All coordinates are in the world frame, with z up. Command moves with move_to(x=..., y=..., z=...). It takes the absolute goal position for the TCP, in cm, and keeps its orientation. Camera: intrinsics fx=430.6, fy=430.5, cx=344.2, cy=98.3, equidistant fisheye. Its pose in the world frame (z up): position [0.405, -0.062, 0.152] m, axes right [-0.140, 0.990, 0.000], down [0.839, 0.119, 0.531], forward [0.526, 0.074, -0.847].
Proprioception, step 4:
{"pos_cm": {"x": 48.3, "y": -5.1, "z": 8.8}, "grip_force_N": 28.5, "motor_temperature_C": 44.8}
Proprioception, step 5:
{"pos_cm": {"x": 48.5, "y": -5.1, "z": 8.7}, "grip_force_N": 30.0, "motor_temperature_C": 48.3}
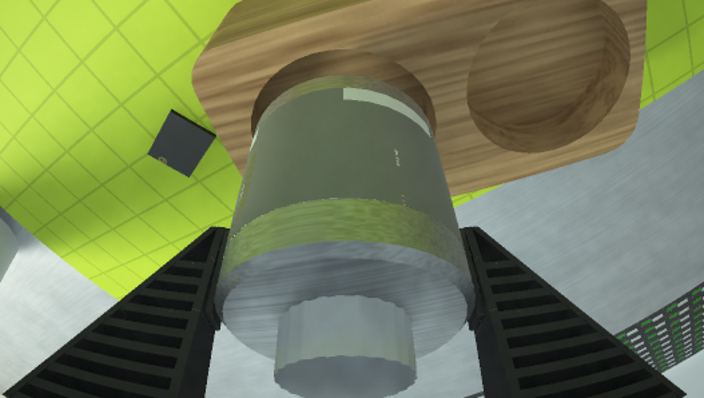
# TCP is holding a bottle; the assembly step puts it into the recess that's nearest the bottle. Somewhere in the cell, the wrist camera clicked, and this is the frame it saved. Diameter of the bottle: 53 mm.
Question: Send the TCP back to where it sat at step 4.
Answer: move_to(x=48.3, y=-5.1, z=8.8)
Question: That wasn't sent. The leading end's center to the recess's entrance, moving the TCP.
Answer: move_to(x=48.7, y=-5.1, z=7.6)
